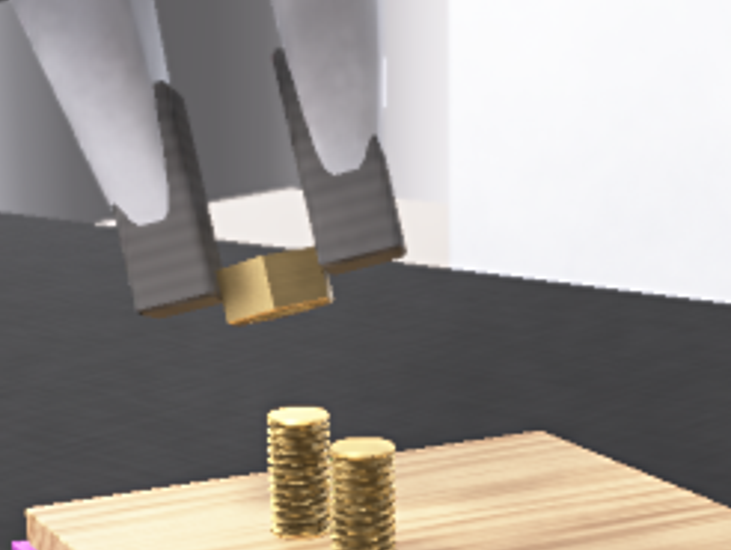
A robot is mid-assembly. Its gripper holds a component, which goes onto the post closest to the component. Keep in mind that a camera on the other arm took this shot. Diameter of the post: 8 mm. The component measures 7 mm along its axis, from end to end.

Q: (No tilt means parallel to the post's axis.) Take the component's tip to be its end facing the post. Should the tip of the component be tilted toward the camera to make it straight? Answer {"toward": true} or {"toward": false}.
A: {"toward": false}
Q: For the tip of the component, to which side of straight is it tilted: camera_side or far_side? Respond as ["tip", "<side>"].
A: ["tip", "camera_side"]
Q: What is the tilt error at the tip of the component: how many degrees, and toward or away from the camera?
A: 15° toward the camera
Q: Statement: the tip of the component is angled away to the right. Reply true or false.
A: true
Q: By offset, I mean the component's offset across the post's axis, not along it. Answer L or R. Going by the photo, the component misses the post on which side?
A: L
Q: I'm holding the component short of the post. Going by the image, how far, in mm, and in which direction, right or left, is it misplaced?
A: 1.7 mm, left
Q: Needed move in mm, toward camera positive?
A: 2.9 mm
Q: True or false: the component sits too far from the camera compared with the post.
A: True
